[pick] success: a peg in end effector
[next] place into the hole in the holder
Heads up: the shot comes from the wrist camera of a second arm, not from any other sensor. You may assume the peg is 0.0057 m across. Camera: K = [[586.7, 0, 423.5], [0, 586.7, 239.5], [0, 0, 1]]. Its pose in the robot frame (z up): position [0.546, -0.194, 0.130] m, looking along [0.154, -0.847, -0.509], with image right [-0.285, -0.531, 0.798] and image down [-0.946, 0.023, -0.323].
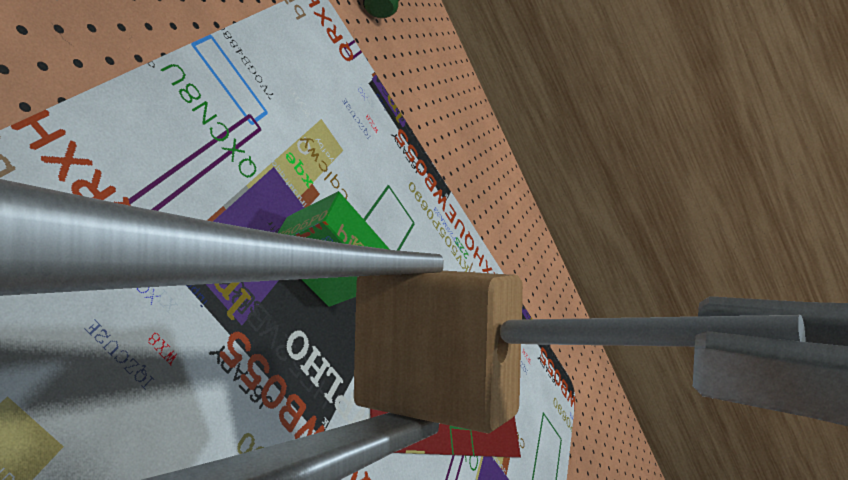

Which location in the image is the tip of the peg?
(502, 331)

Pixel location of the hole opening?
(504, 347)

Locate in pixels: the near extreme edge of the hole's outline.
(498, 346)

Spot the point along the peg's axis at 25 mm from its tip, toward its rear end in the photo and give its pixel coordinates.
(601, 331)

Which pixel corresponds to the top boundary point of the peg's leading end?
(502, 326)

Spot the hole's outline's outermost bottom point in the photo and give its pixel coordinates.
(502, 363)

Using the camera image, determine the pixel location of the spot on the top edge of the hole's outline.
(505, 331)

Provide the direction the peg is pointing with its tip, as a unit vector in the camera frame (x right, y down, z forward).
[-0.75, 0.10, 0.65]

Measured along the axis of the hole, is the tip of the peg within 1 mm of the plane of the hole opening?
yes

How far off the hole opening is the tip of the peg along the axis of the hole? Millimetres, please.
0 mm

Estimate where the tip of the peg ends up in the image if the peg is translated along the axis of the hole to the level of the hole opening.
(500, 331)

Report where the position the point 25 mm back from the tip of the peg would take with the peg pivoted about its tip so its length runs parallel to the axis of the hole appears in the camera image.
(609, 344)

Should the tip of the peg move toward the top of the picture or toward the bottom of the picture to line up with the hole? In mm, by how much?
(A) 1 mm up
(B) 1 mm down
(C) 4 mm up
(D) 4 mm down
D

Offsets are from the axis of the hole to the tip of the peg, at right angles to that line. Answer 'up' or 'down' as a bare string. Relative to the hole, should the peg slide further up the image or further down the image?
down

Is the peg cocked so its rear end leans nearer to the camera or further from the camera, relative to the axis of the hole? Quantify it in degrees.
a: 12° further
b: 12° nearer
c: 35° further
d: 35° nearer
b

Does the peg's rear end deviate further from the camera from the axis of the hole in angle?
no

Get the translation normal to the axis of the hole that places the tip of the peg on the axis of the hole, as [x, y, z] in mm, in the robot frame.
[-3.9, -2.7, -1.6]

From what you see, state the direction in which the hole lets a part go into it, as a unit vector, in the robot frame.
[0.35, 0.03, -0.94]

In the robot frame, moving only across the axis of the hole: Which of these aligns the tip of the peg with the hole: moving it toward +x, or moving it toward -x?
-x

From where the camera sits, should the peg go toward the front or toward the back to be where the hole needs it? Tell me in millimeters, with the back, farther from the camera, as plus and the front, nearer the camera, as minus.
+4 mm

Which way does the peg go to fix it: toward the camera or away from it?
Away from the camera, 4 mm.

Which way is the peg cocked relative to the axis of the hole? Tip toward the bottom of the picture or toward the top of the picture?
down

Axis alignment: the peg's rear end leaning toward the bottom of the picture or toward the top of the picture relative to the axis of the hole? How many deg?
5° up

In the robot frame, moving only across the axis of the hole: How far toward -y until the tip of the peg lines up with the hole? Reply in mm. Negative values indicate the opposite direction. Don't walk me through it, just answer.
+3
